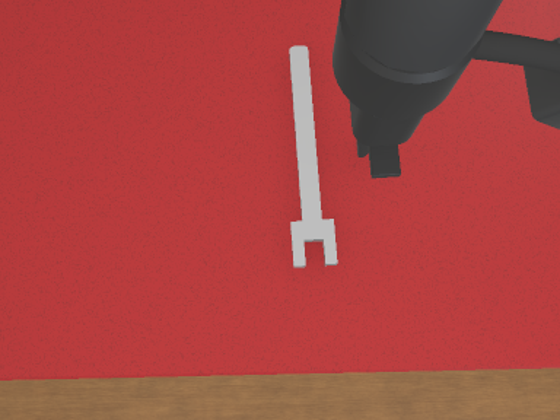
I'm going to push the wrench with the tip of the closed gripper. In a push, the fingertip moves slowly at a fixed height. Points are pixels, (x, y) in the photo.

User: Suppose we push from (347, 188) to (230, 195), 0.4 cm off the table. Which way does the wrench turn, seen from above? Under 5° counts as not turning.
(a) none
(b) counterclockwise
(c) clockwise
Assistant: c
